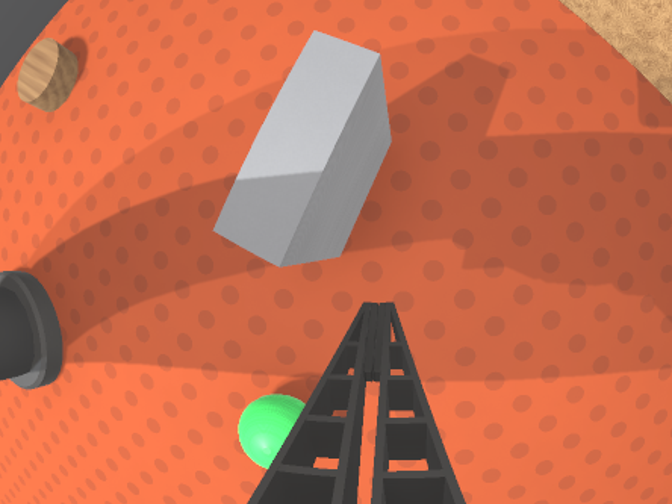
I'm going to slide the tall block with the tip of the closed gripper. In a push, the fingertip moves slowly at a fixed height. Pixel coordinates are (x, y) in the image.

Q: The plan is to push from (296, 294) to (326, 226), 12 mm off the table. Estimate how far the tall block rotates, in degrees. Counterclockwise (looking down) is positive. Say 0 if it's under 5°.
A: 0
